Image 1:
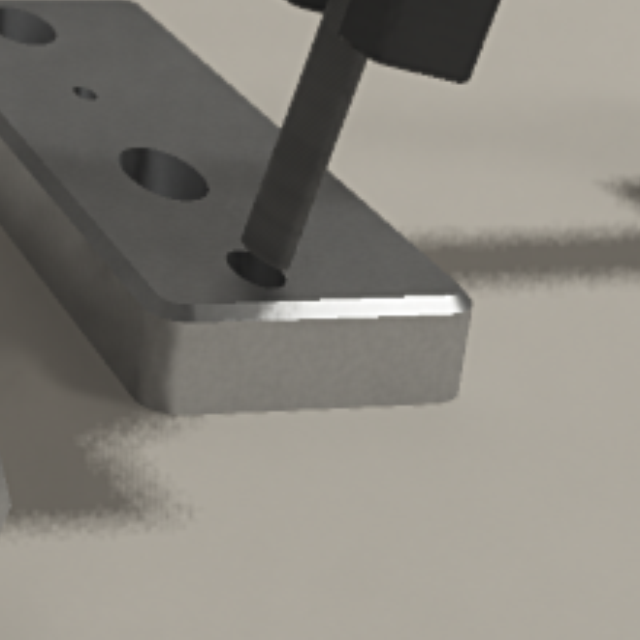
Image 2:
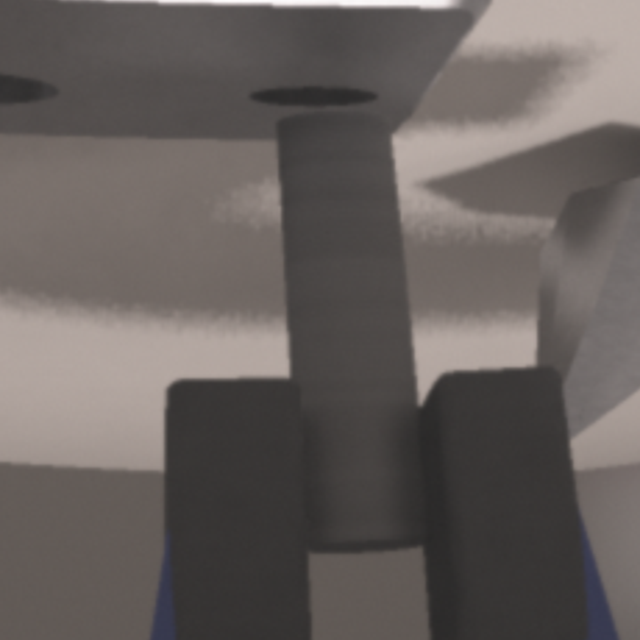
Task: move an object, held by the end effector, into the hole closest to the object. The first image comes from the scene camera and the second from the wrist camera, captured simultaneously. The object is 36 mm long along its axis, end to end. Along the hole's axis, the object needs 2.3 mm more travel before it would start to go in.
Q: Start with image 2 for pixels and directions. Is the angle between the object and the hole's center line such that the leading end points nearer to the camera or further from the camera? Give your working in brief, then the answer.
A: If it were straight, the object would be seen about 73° from end-on
It's seen about 59° from end-on
Its back end leans 73 - 59 = 14° nearer to the camera, so its leading end points further from the camera
So: further
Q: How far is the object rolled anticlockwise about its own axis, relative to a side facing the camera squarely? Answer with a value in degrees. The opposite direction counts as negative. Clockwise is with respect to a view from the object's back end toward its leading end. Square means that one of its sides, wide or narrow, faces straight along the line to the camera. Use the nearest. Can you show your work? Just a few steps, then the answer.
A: Across its leading end, its midline runs from [277, 123] to [388, 122]
Square to the camera, that would run from [277, 128] to [389, 117]
So it's rolled about 9° clockwise
So: -9
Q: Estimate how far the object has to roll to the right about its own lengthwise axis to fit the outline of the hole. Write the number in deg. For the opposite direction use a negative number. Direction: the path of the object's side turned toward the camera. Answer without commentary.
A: 3
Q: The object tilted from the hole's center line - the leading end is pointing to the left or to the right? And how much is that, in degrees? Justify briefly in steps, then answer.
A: Leading end at [333, 123]
30 mm back along its center line: [360, 469]
If it were straight, that would be at [342, 485]
The difference has a component of 16.5 px to the right
At about 13.24 px/mm, that's 16.5 / 13.24 = 1.2 mm
Its back end leans asin(1.2 / 30) = 2° that way, so its leading end points to the left
So: 2 degrees left
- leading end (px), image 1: [264, 253]
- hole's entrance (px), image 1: [255, 269]
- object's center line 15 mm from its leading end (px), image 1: [313, 121]
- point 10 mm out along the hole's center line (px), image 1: [267, 180]
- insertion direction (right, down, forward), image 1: [-0.07, 0.90, 0.42]
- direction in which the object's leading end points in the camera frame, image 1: [-0.30, 0.89, 0.35]
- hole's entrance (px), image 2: [313, 96]
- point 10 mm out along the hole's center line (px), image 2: [317, 212]
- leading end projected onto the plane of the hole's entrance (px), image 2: [332, 96]
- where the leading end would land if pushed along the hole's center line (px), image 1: [262, 274]
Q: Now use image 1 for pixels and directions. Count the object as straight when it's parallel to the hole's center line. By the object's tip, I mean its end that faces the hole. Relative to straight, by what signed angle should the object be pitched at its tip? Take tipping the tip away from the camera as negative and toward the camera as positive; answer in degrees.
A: -5°
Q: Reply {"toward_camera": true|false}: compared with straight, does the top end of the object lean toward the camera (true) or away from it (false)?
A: {"toward_camera": false}
